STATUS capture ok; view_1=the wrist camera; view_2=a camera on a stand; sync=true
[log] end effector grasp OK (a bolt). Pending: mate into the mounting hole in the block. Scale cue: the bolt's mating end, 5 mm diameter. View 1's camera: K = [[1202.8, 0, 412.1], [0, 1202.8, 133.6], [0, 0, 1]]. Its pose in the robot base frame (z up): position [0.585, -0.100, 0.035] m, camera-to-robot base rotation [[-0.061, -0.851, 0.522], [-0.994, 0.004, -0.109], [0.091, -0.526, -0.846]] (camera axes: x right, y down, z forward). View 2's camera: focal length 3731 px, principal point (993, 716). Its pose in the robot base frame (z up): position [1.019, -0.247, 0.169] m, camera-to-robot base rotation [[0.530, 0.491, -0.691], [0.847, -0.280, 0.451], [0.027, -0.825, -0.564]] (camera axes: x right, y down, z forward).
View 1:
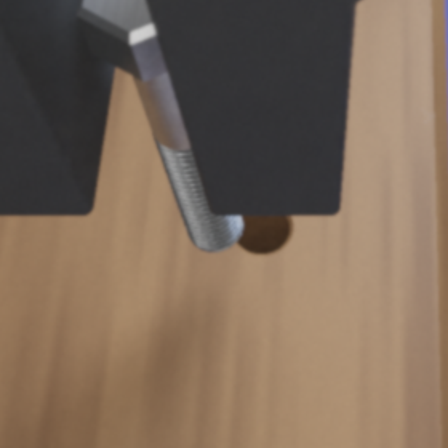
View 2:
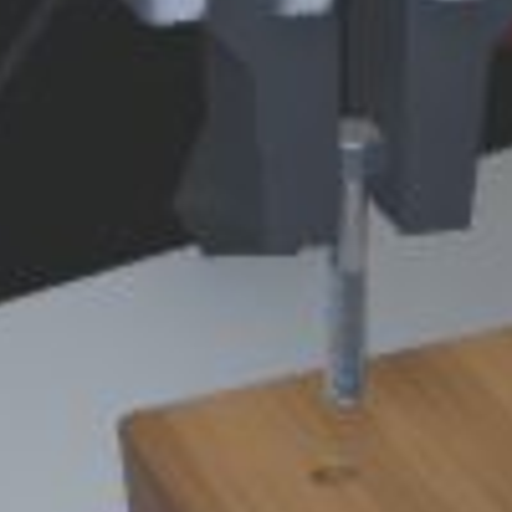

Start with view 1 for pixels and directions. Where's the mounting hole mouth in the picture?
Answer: (261, 227)

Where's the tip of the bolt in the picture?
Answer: (215, 229)

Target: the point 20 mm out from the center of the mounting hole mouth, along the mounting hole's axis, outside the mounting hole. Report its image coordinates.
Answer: (257, 117)

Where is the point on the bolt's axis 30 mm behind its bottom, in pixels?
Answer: (154, 31)

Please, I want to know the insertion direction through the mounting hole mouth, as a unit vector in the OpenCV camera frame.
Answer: [-0.09, 0.53, 0.85]

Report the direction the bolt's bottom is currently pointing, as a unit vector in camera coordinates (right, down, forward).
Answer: [0.00, 0.52, 0.85]

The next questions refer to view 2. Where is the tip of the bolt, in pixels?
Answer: (345, 393)

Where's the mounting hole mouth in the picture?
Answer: (334, 473)

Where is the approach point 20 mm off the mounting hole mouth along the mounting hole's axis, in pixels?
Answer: (322, 331)

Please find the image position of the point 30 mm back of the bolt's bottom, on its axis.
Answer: (348, 171)

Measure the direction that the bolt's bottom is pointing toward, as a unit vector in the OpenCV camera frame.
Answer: [-0.10, 0.85, 0.52]

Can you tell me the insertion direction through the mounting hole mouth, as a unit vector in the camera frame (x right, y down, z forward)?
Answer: [-0.03, 0.83, 0.56]

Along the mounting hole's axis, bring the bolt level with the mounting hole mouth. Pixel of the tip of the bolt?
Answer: (349, 450)

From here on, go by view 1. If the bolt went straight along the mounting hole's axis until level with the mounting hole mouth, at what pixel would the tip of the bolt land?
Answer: (219, 268)

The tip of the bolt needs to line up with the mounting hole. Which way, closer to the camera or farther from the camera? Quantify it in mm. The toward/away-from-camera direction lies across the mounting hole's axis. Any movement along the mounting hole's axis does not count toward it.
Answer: farther, 4 mm

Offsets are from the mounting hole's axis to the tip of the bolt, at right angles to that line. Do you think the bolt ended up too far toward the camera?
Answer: Yes

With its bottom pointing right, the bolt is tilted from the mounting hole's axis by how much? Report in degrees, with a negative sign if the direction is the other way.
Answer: 5.2

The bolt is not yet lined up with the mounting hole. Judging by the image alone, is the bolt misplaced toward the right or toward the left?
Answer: Toward the left

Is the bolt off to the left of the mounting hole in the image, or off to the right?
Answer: It's off to the left.
